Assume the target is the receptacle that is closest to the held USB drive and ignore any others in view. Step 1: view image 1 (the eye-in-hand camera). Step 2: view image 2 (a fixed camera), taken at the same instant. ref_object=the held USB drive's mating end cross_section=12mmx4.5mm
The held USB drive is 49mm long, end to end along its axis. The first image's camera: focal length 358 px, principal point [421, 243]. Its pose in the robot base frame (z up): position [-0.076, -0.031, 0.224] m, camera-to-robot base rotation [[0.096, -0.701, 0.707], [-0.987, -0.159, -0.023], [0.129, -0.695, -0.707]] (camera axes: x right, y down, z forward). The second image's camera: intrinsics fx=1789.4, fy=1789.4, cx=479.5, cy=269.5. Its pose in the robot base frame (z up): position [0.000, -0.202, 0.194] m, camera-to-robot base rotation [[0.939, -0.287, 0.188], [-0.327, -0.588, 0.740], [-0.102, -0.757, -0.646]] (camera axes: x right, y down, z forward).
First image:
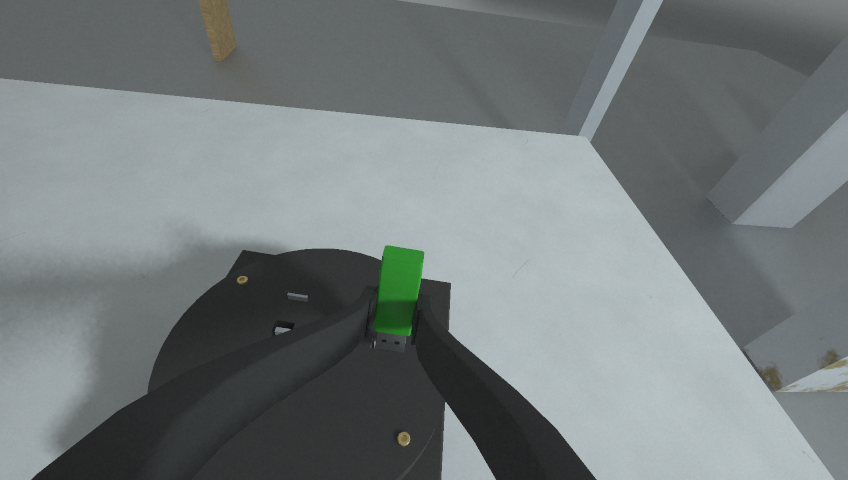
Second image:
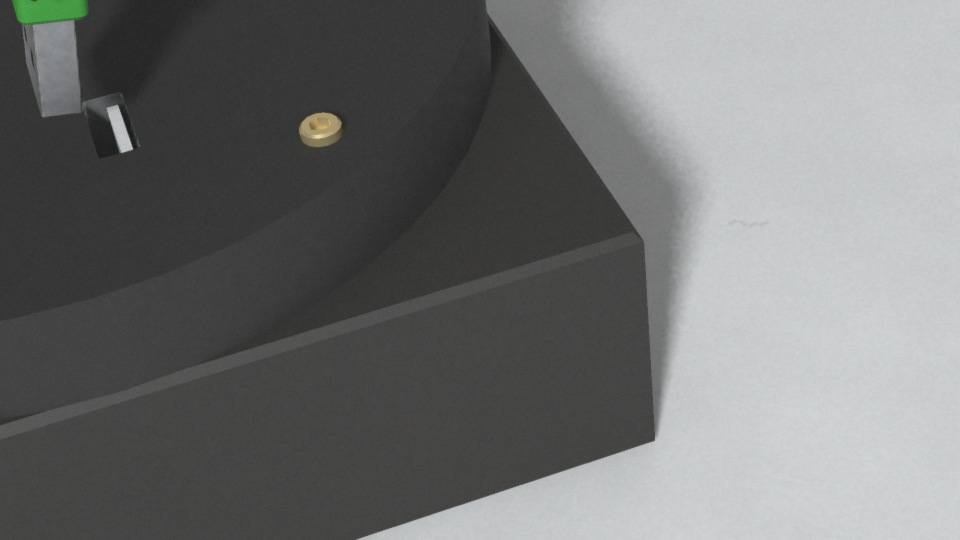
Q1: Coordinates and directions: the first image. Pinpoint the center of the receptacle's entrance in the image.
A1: [384, 345]

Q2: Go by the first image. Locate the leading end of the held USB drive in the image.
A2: [390, 346]

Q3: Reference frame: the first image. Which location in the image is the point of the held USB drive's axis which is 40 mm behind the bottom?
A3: [400, 274]

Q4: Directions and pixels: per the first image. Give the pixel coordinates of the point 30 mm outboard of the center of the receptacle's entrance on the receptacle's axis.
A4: [389, 306]

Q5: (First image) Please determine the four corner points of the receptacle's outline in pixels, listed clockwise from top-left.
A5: [372, 338], [399, 342], [397, 352], [370, 347]

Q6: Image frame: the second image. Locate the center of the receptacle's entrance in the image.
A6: [110, 124]

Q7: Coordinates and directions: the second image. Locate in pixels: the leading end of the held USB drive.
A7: [54, 87]

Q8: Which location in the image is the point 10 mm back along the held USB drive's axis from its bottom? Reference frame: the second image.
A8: [46, 8]

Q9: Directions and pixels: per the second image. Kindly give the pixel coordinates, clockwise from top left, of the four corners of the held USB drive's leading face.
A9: [26, 62], [66, 58], [83, 113], [41, 119]

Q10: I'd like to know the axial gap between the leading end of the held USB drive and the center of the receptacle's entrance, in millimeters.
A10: 8.2 mm

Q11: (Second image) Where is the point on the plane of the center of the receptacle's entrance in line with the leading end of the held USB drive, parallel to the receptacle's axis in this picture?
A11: [73, 147]

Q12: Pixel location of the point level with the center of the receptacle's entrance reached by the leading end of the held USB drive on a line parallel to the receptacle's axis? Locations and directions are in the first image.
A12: [388, 355]

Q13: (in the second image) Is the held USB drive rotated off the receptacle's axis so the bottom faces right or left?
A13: left

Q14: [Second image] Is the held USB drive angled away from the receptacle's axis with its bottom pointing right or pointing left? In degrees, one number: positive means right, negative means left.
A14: -10

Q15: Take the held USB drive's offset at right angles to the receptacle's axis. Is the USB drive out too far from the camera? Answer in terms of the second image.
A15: No

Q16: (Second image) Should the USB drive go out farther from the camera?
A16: Yes
